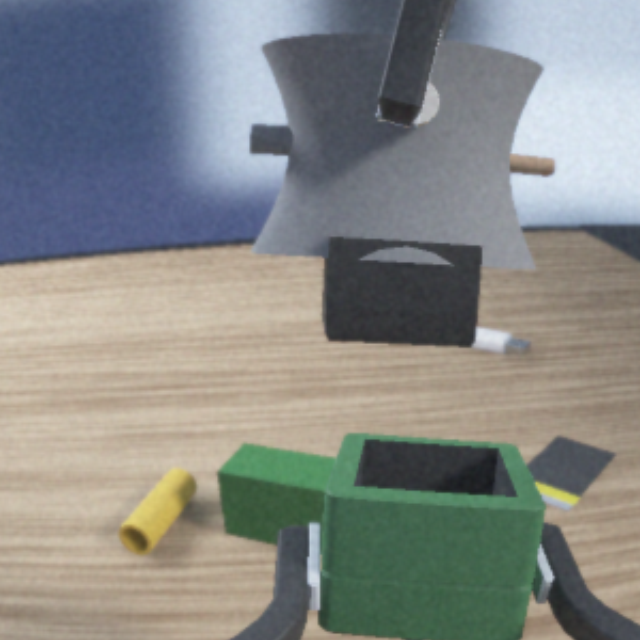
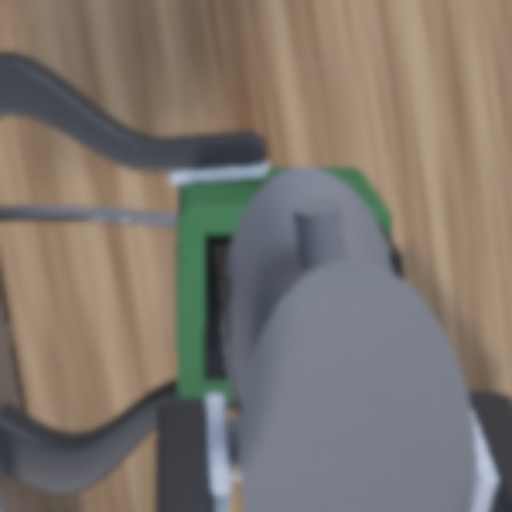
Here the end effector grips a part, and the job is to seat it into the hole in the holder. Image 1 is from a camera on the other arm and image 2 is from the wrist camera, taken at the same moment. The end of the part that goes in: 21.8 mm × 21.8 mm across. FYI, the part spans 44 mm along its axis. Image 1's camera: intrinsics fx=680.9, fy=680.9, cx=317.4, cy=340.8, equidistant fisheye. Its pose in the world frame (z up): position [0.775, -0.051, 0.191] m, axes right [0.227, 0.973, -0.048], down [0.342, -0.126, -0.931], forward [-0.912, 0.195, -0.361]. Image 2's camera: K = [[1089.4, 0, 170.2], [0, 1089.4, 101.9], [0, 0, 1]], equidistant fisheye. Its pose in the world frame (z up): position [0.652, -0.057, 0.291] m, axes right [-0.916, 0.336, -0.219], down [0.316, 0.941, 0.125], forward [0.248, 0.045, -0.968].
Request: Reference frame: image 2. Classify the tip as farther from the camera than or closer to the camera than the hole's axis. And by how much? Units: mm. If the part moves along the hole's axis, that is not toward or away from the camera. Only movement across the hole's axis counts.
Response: closer, 7.9 mm
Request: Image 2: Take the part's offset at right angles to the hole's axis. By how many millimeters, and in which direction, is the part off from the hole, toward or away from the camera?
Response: 7.9 mm toward the camera
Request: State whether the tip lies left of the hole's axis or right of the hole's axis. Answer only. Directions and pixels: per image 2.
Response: right
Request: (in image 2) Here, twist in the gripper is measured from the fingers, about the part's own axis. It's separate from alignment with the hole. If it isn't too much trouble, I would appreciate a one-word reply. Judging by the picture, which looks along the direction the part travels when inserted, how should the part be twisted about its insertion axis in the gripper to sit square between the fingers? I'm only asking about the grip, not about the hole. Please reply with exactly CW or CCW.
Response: CW
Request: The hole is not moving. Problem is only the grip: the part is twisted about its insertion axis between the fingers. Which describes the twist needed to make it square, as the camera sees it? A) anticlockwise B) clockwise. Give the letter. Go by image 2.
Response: B
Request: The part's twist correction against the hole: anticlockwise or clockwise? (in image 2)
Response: The twist correction is clockwise.
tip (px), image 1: [391, 334]
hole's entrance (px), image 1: [434, 465]
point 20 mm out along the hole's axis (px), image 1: [444, 344]
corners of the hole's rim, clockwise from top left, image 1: [364, 438], [498, 448], [518, 497], [353, 485]
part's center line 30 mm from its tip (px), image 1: [402, 143]
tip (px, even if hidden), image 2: [305, 308]
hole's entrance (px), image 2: [284, 308]
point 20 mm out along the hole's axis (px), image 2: [299, 363]
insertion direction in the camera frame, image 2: [0.00, -0.20, 0.98]
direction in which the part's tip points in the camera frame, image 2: [0.00, -0.20, 0.98]
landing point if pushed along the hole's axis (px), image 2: [288, 256]
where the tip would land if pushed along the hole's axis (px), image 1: [382, 460]
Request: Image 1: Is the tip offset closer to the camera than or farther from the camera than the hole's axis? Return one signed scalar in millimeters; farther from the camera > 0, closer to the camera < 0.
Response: +0.2
